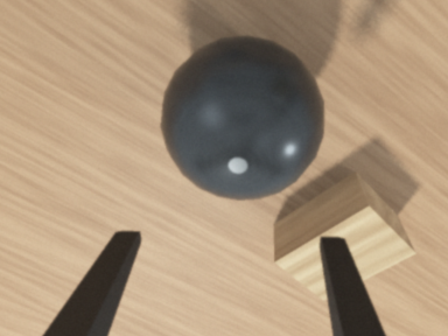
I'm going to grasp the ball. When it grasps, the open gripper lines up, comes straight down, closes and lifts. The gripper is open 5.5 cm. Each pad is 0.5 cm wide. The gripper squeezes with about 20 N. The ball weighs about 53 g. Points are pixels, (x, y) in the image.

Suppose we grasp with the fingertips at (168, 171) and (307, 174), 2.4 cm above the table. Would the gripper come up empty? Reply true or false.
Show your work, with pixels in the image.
Way in: clear.
The fingers overlap it by 1.8 cm from their tips.
They only catch its edge, so the first finger pushes it aside.
Answer: true
